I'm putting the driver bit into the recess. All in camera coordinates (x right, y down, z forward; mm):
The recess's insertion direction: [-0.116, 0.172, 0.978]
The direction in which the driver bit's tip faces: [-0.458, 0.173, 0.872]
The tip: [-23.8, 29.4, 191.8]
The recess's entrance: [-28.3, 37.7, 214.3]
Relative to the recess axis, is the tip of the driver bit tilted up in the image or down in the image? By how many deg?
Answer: 1° down

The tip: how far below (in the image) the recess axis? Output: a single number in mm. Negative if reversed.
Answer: -4.3

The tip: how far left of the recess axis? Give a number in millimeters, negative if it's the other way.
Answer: -1.7

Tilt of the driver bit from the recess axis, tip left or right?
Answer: left
